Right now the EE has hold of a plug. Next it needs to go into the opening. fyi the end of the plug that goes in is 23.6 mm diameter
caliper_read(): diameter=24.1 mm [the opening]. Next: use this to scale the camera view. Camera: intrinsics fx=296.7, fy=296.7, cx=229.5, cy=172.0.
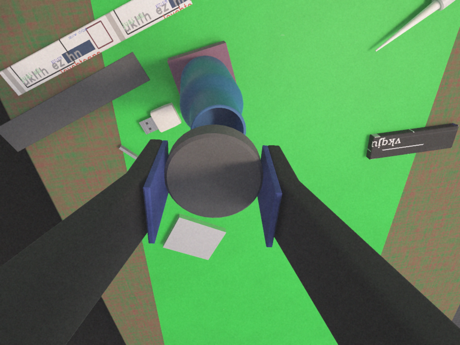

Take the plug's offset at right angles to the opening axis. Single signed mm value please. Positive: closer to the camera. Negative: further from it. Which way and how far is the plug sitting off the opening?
3.9
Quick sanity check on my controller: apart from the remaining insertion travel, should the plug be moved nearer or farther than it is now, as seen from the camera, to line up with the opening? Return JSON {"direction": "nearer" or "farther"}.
{"direction": "farther"}
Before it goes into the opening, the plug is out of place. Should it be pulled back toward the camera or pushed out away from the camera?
Pushed out
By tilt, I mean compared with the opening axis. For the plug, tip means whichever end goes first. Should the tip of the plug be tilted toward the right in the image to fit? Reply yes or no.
no
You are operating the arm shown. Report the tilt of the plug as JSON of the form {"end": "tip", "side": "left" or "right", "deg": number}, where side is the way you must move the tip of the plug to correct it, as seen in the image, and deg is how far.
{"end": "tip", "side": "left", "deg": 6}
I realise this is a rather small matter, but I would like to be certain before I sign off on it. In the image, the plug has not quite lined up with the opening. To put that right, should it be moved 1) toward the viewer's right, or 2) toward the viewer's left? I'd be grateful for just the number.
1
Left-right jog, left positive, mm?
-3.0 mm
